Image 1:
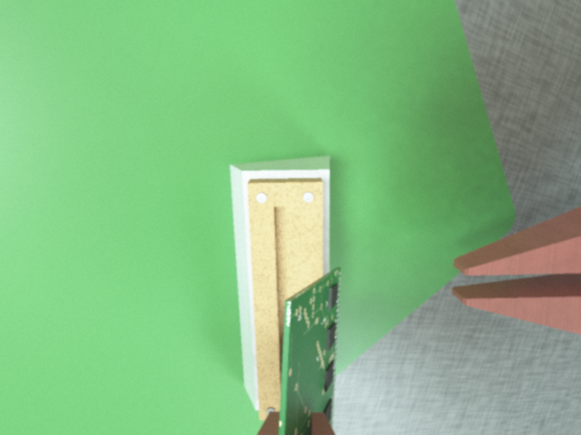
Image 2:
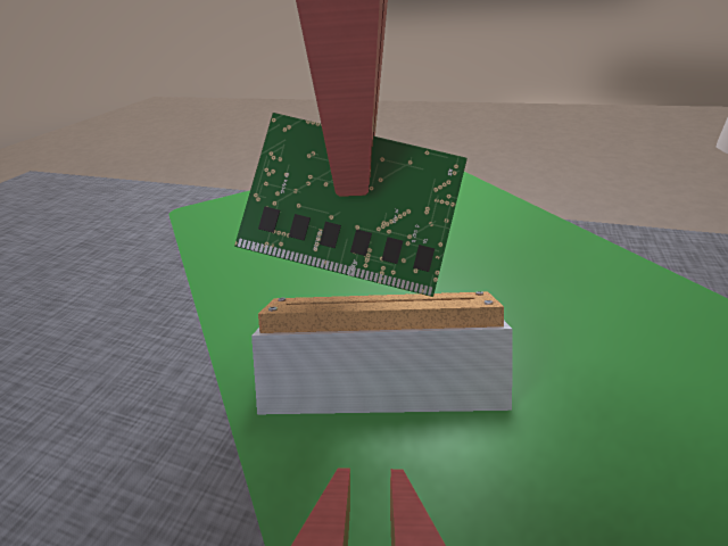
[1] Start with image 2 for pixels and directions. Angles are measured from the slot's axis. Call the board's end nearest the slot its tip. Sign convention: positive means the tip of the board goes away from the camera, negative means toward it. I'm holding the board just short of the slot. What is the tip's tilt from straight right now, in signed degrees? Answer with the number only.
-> -15
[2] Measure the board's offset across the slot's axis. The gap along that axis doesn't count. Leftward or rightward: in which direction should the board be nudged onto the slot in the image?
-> Rightward
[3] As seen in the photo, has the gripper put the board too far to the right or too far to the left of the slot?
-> It has put it too far to the left.
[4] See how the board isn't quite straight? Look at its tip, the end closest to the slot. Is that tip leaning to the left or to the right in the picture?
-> Left
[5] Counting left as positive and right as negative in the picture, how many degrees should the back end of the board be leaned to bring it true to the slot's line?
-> 17°
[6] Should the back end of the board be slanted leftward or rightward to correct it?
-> It should be slanted leftward.
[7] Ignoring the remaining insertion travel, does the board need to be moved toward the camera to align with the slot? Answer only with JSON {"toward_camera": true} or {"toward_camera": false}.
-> {"toward_camera": false}
